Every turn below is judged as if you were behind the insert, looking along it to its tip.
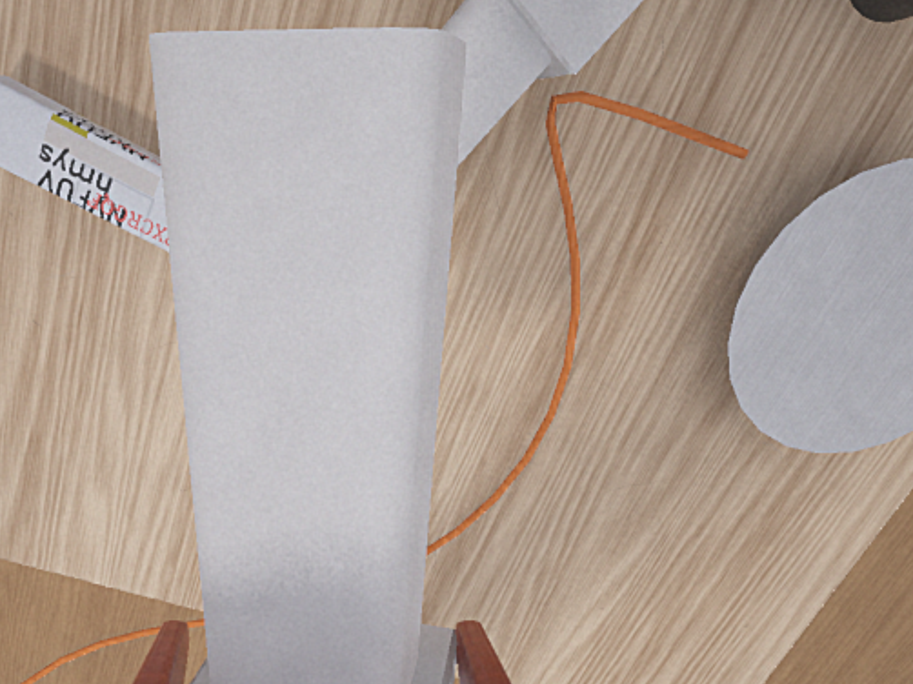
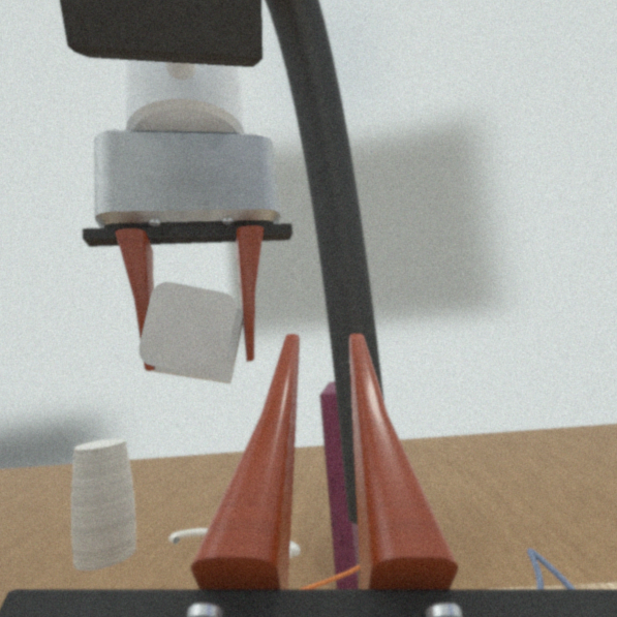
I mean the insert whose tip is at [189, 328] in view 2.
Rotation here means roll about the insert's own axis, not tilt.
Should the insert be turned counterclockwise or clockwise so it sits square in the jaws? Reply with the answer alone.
Clockwise
